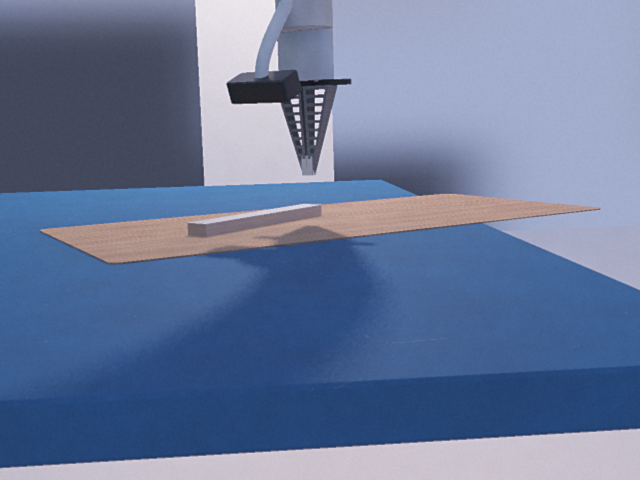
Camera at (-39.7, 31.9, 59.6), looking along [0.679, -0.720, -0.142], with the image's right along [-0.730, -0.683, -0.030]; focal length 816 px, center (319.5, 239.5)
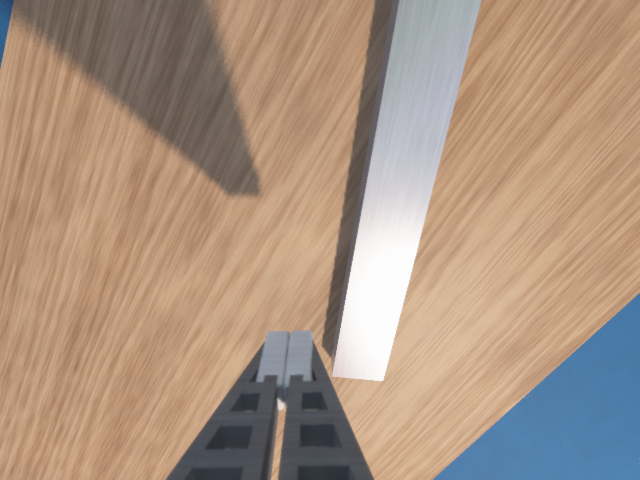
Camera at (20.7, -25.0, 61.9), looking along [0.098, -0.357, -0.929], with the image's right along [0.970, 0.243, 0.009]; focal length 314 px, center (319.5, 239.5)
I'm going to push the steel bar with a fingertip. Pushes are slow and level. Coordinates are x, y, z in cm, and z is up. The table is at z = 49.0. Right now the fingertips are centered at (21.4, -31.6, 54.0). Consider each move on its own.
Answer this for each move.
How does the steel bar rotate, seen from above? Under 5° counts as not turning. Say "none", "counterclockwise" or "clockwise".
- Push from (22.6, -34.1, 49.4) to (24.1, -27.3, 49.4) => counterclockwise
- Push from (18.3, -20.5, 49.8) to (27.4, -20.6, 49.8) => clockwise
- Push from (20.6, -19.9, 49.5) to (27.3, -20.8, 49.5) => clockwise
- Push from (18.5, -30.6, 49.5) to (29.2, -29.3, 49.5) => counterclockwise
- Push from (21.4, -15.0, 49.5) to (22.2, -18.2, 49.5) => none
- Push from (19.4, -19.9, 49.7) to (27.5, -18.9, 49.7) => clockwise
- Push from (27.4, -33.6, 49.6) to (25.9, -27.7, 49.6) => none
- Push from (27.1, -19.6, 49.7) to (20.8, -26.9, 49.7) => counterclockwise
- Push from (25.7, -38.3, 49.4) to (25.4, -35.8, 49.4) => none
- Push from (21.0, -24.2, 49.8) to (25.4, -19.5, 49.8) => clockwise
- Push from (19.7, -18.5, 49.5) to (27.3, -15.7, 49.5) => clockwise
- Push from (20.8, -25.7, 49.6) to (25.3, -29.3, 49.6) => counterclockwise
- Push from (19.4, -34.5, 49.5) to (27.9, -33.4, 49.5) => counterclockwise
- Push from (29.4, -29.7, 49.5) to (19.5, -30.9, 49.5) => clockwise
